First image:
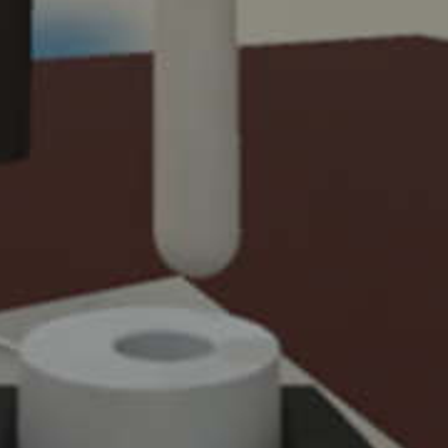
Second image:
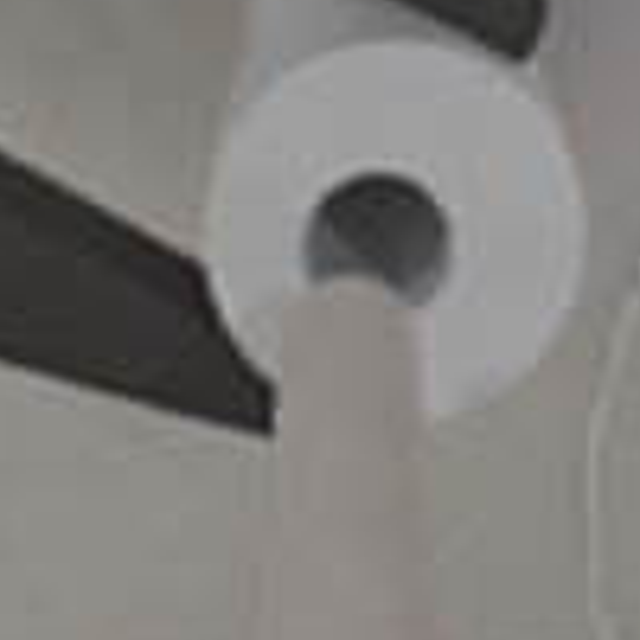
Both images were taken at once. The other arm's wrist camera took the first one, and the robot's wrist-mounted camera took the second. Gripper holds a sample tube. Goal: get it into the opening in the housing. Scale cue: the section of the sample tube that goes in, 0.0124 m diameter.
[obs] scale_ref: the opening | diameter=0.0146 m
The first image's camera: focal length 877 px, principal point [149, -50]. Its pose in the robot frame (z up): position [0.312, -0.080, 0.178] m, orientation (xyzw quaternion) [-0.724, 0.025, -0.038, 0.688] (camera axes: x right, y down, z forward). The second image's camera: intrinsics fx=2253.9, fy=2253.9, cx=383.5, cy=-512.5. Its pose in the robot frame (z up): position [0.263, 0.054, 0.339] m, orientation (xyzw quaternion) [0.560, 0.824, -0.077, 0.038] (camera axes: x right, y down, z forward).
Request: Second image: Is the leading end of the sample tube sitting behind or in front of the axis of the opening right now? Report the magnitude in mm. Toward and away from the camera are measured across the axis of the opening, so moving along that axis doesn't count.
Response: Behind, 3.7 mm
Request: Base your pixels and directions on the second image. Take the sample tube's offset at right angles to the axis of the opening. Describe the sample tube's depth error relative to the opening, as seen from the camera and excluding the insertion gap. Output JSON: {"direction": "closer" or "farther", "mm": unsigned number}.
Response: {"direction": "farther", "mm": 3.7}
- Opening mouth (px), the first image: [164, 343]
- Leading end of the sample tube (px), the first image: [197, 275]
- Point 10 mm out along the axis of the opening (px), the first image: [164, 271]
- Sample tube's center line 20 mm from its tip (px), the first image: [196, 134]
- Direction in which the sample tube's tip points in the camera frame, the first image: [0.00, 0.99, -0.13]
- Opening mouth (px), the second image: [378, 249]
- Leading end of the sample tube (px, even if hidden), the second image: [349, 324]
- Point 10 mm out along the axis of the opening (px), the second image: [380, 283]
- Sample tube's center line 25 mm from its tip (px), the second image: [350, 430]
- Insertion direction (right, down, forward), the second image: [-0.02, 0.02, 1.00]
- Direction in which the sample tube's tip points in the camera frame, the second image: [-0.02, 0.02, 1.00]
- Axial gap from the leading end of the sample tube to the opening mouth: 9.6 mm
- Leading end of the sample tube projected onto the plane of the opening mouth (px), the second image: [348, 289]
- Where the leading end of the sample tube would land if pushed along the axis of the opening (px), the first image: [197, 345]
